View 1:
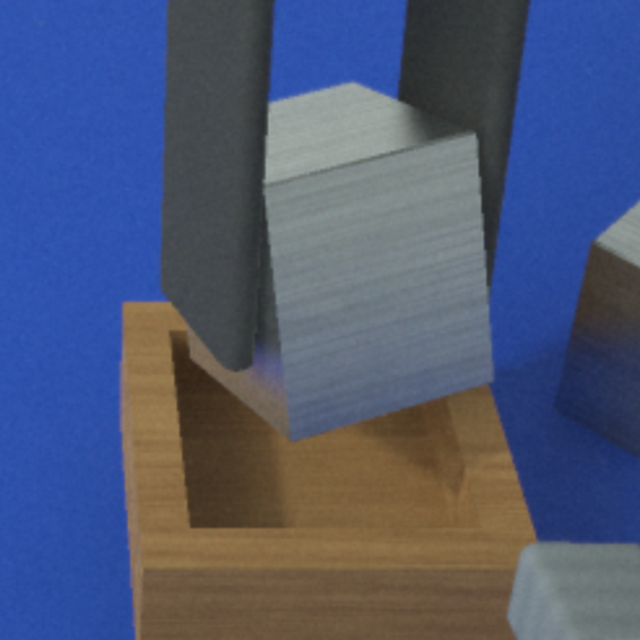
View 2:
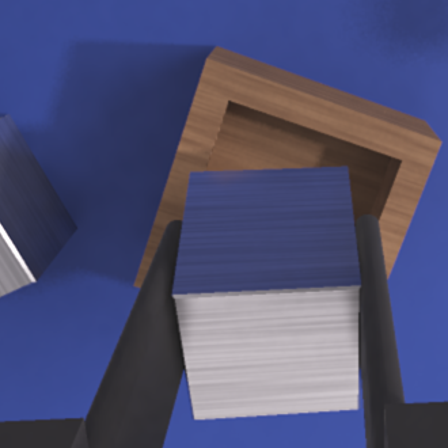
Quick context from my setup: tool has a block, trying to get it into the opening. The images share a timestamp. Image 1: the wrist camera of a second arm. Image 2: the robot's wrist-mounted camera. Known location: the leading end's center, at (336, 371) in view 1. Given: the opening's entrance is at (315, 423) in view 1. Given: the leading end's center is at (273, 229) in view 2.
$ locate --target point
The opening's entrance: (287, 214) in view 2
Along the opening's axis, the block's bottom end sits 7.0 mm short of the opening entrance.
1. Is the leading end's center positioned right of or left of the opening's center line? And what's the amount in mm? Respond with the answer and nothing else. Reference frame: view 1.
Right, 2 mm
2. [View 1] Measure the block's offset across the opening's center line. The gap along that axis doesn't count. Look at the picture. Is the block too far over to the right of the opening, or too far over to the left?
right
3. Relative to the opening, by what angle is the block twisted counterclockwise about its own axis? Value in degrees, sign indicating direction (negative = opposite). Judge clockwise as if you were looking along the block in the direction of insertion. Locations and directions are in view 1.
21
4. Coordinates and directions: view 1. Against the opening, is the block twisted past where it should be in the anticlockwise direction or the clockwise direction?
anticlockwise
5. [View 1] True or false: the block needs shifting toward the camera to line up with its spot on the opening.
True
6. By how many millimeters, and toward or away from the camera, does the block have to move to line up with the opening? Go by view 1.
2 mm toward the camera.
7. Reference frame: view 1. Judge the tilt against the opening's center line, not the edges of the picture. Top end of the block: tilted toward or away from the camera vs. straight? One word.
away
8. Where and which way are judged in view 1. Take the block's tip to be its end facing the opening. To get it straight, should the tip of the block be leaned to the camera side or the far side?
Lean it 17° to the far side.
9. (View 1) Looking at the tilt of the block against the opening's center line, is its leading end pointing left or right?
Right
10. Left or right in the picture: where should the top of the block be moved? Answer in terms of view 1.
Right
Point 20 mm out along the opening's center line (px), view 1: (329, 294)
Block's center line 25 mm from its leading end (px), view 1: (316, 168)
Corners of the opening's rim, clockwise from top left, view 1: (169, 330), (426, 329), (482, 528), (189, 528)
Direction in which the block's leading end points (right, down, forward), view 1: [0.15, 0.95, 0.27]
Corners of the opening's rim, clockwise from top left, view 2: (228, 100), (402, 160), (341, 318), (173, 267)
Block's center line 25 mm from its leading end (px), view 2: (272, 334)
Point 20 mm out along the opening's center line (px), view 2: (287, 251)
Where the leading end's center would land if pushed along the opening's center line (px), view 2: (274, 217)
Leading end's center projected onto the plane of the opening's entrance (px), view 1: (330, 415)
